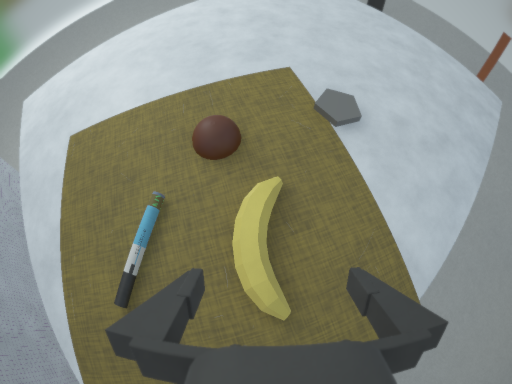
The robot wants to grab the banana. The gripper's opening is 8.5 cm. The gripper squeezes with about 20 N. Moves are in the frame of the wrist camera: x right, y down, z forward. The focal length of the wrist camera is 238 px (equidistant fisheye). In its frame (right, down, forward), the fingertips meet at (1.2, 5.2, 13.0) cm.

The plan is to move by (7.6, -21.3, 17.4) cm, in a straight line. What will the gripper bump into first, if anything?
Nothing

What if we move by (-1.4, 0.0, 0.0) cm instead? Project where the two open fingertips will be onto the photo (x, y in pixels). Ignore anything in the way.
(182, 278) and (326, 280)

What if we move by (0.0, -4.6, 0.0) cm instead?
(201, 202) and (351, 203)

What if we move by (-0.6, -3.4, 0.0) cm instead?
(192, 223) and (341, 223)

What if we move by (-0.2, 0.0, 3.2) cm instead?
(211, 263) and (329, 263)

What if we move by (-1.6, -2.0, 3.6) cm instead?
(192, 234) and (310, 236)

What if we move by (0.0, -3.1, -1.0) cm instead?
(198, 231) and (357, 230)
